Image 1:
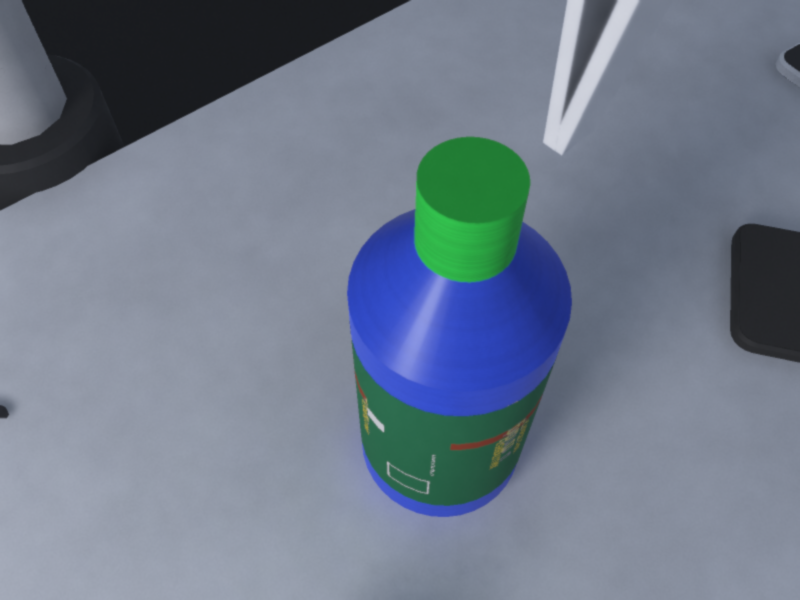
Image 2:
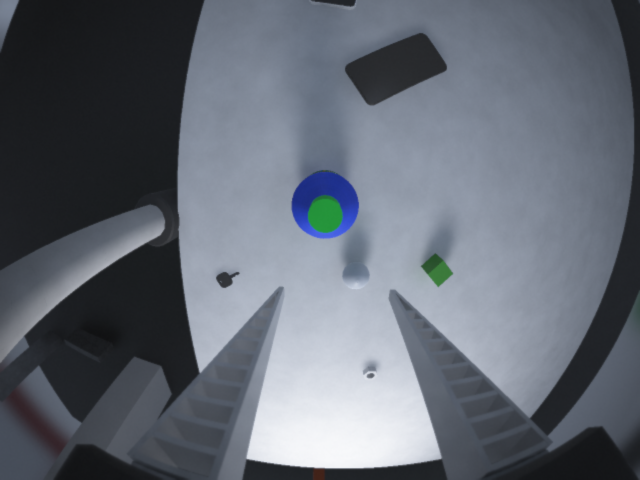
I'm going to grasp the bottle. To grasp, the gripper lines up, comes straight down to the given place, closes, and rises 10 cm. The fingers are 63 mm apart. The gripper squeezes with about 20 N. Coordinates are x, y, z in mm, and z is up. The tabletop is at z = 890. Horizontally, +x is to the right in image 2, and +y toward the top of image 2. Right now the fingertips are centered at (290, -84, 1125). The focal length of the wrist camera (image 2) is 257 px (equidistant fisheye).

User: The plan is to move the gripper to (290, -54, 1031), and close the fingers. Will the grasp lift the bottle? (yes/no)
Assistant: yes

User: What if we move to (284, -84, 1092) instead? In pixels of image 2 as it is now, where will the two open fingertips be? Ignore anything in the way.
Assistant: (282, 269) and (370, 272)

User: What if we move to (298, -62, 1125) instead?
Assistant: (295, 257) and (405, 260)

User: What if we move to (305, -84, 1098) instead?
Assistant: (310, 273) and (400, 275)
